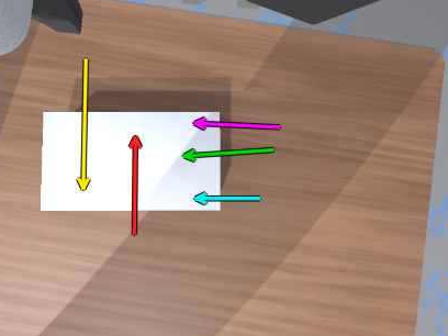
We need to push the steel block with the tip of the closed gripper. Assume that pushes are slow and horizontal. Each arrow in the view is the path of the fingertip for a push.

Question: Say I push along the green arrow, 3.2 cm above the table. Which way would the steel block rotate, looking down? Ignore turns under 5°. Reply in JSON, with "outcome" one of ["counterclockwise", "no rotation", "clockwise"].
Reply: {"outcome": "no rotation"}
